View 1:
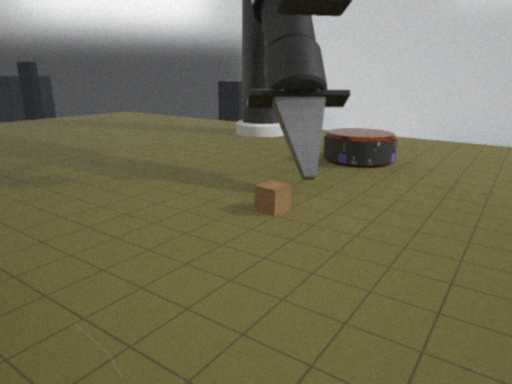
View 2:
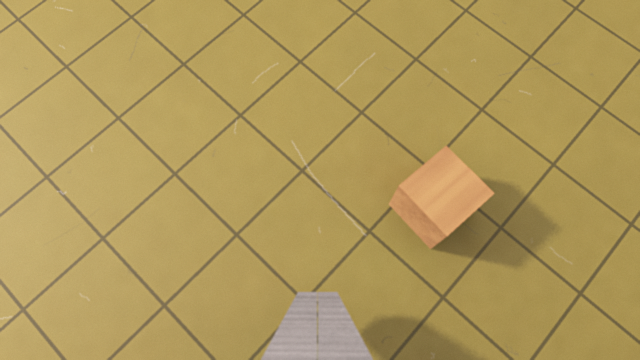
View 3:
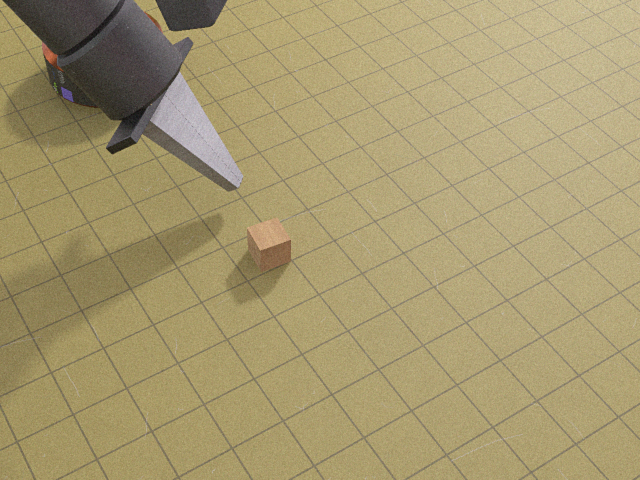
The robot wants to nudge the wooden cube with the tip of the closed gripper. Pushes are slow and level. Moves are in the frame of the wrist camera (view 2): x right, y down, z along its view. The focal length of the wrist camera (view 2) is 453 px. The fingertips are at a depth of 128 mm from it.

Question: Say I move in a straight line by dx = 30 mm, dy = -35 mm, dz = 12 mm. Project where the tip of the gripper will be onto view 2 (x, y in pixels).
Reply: (414, 179)

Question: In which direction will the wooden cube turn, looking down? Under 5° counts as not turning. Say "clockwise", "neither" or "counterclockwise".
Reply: clockwise

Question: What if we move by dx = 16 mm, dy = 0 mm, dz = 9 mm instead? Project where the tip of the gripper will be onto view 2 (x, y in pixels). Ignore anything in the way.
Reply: (370, 295)

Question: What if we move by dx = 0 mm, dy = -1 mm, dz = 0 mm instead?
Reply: (317, 298)
